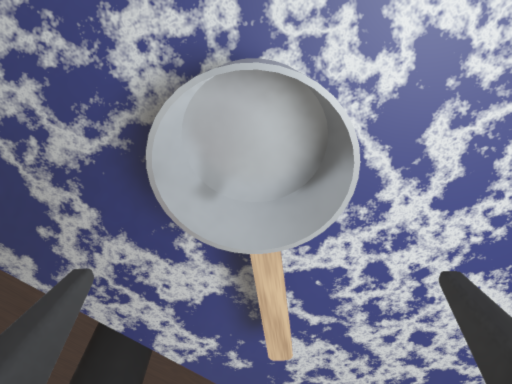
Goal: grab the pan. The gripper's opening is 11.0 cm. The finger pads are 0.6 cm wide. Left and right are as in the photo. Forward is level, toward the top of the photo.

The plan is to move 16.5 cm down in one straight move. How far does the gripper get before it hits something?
About 11.8 cm
